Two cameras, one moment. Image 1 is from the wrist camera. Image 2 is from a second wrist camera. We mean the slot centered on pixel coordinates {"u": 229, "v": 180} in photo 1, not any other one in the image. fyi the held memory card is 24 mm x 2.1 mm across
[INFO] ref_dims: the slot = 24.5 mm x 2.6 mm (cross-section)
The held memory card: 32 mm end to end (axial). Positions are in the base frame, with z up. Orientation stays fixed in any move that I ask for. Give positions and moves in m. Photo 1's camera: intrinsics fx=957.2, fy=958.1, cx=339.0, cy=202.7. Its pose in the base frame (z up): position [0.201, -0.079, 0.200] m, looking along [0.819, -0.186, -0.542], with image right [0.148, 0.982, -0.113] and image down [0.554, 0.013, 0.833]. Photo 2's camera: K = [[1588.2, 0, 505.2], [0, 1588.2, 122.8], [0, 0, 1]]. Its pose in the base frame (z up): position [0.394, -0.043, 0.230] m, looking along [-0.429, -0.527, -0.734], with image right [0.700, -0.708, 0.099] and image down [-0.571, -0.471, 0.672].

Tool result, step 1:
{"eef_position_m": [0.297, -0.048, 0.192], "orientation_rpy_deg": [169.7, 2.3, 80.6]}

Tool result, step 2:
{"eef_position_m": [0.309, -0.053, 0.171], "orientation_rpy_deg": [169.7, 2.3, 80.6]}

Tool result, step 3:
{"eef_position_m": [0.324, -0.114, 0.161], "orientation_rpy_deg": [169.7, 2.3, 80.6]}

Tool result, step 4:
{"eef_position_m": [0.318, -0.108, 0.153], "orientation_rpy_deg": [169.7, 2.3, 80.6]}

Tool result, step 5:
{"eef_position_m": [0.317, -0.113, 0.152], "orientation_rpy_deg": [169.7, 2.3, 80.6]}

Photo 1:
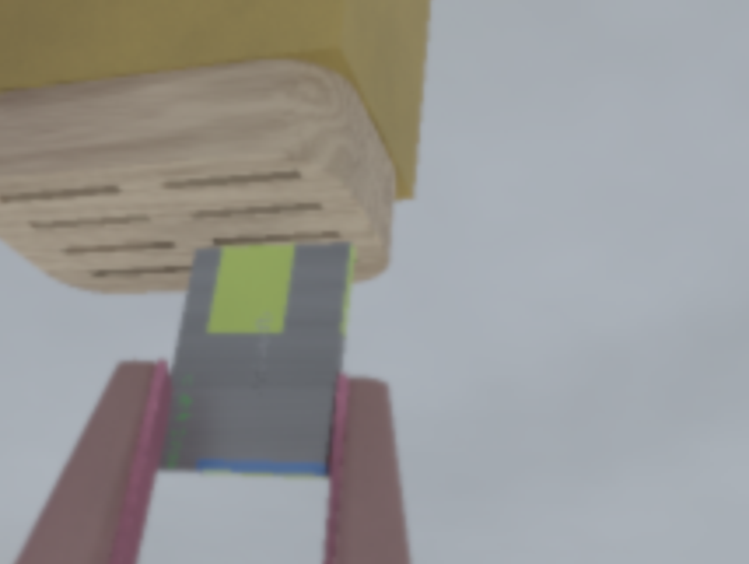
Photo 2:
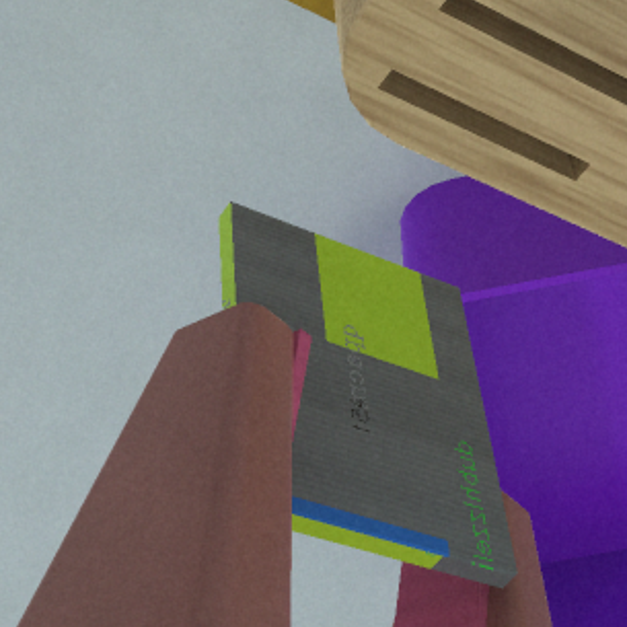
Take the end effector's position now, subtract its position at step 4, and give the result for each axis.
[-0.001, -0.005, -0.001]
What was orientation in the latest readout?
[169.7, 2.3, 80.6]
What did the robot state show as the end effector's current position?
[0.317, -0.113, 0.152]
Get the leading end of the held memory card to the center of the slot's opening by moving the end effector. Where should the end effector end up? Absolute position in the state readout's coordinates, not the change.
[0.326, -0.125, 0.134]
